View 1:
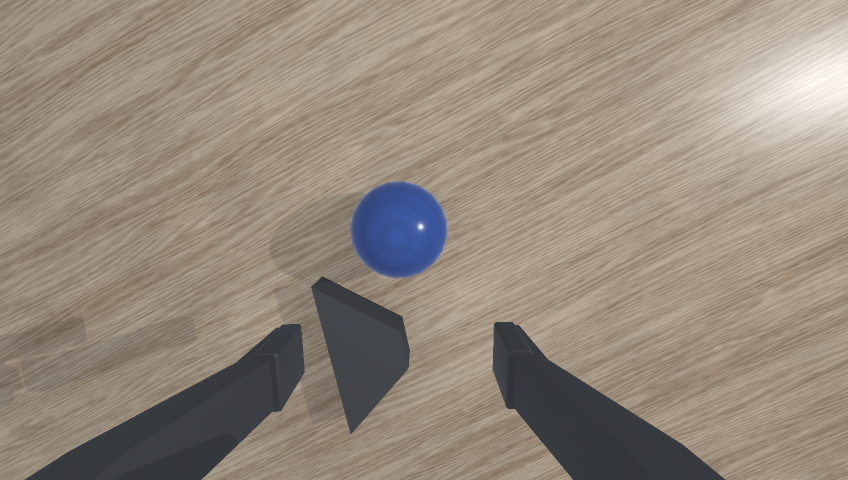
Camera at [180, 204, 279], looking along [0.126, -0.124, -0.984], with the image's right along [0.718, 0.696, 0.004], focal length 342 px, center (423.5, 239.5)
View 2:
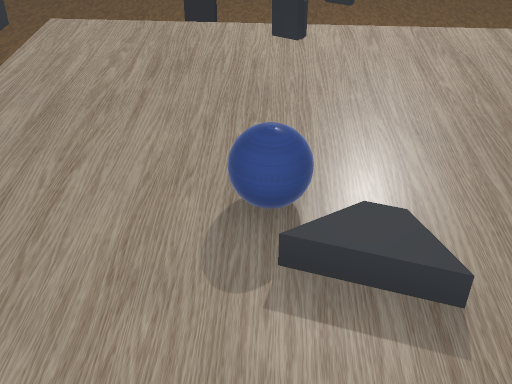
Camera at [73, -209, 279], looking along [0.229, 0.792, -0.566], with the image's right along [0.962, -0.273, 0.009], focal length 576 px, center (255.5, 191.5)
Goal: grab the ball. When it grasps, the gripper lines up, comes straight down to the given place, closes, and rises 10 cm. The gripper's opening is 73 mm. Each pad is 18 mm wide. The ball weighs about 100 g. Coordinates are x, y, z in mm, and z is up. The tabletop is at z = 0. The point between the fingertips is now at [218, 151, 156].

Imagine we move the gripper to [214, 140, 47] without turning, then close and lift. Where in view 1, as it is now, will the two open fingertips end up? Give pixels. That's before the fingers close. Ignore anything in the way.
[341, 279] and [445, 278]

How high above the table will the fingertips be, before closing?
47 mm

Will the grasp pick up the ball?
No.

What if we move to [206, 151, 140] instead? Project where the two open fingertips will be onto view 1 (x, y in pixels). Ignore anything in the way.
[295, 311] and [465, 310]

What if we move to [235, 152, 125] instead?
[352, 339] and [504, 338]

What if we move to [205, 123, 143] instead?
[247, 359] and [418, 357]

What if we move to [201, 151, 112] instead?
[308, 285] and [452, 283]

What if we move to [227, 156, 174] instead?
[313, 384] and [531, 381]

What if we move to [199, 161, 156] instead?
[283, 299] and [478, 297]

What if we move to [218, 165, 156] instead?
[326, 325] and [518, 323]

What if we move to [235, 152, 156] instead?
[337, 376] and [524, 374]
